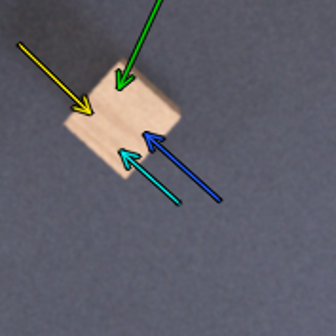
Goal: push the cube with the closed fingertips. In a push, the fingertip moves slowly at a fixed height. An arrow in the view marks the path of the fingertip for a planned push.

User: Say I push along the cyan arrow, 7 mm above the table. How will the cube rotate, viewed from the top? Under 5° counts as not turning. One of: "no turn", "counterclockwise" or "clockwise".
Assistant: clockwise
